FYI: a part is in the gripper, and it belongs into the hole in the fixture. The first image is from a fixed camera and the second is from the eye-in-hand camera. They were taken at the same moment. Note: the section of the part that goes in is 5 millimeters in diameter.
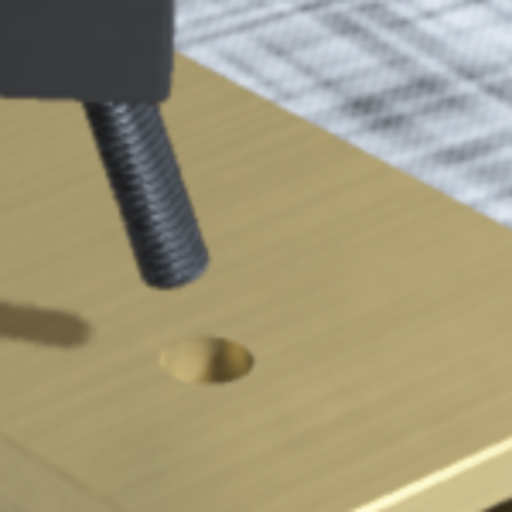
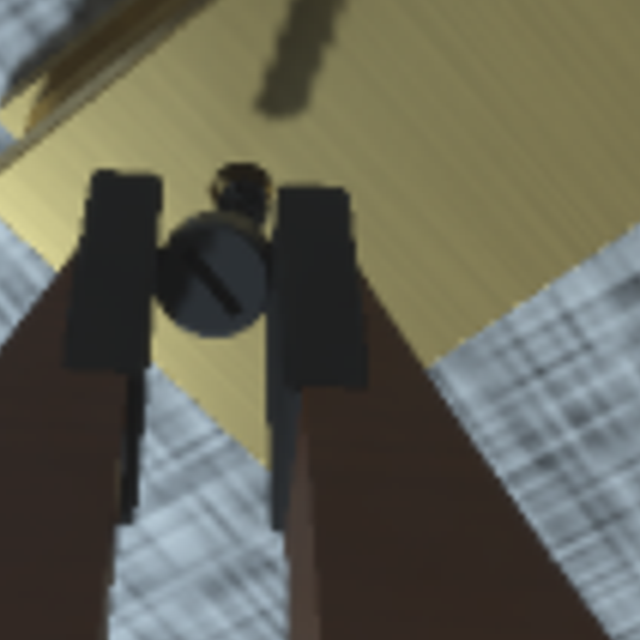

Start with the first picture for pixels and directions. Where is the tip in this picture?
(175, 269)
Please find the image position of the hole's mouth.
(206, 360)
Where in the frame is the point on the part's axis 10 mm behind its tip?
(136, 151)
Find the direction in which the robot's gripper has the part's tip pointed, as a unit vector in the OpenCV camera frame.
[0.30, 0.77, 0.56]
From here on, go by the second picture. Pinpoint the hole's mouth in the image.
(241, 190)
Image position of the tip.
(245, 203)
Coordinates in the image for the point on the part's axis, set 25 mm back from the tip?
(218, 266)
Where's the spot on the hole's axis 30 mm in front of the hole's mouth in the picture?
(241, 360)
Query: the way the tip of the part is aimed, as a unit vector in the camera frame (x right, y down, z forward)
[0.06, -0.18, 0.98]
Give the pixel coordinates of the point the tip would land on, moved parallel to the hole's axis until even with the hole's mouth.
(244, 170)
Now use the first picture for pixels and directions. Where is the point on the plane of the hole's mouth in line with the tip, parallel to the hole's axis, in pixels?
(173, 357)
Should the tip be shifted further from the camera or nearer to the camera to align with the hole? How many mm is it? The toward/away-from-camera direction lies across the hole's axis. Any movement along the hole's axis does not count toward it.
Nearer, 0.2 mm
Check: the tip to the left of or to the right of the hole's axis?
Left
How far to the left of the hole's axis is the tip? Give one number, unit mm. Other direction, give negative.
2.3
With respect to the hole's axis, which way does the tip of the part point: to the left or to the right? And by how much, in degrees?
Right, 16.9°
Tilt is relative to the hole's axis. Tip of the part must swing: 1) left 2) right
1
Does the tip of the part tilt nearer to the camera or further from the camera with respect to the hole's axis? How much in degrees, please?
Further, 6.1°
